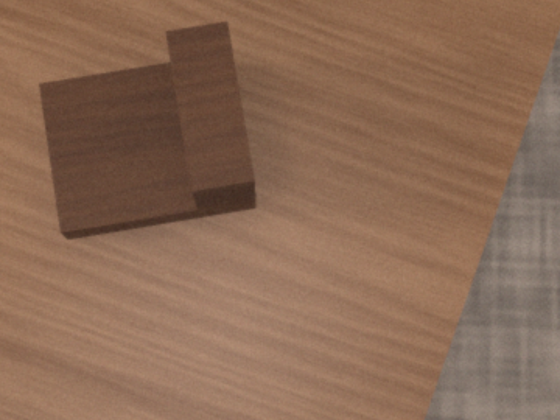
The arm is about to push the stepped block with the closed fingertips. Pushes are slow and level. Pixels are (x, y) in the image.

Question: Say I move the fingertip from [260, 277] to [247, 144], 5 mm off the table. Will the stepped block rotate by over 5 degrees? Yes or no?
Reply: Yes
